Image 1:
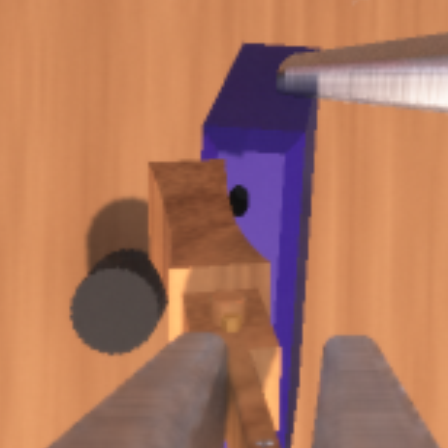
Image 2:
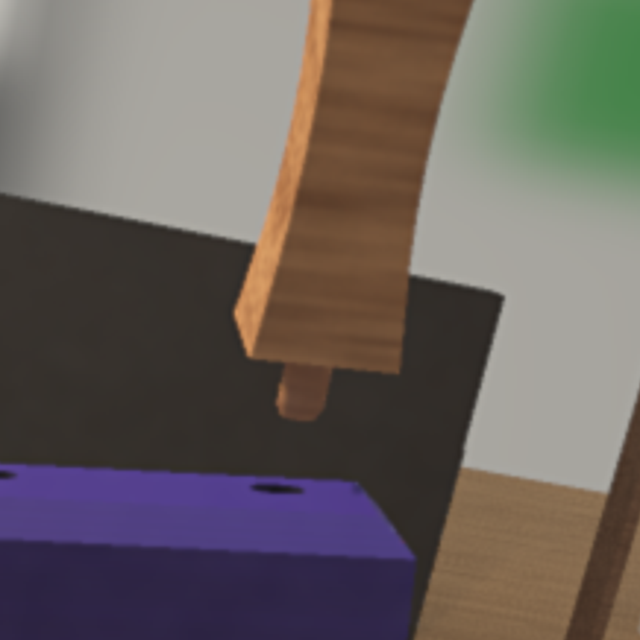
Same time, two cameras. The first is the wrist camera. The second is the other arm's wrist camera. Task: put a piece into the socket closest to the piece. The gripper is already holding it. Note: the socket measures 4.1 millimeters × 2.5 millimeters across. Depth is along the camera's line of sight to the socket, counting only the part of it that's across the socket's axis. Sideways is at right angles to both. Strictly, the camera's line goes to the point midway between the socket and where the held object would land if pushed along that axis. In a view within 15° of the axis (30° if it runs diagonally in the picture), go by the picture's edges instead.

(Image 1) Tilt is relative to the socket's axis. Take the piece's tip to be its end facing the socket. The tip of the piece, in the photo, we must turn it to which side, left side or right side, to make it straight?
right
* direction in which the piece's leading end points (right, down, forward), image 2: [-0.13, 0.90, 0.42]
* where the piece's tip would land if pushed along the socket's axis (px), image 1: [188, 181]
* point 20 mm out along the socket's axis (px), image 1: [217, 268]
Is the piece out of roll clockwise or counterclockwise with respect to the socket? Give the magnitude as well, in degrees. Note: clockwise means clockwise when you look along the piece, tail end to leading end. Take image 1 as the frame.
3 deg counterclockwise
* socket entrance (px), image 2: [277, 488]
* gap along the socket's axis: 4.1 mm
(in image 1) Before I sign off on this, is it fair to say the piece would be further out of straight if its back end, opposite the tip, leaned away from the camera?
No
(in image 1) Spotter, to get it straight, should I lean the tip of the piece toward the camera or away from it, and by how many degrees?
Toward the camera, 8°
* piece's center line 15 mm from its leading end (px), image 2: [338, 230]
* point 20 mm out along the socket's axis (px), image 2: [301, 212]
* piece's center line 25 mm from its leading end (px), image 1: [203, 265]
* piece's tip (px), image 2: [298, 415]
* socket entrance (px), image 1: [238, 201]
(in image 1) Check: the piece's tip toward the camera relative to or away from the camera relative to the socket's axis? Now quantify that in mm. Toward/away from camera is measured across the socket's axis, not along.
0.2 mm toward
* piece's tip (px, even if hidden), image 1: [183, 192]
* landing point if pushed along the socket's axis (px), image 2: [293, 467]
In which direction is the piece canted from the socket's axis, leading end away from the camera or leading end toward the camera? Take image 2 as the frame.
away
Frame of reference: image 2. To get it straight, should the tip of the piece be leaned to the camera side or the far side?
Lean it 12° to the camera side.
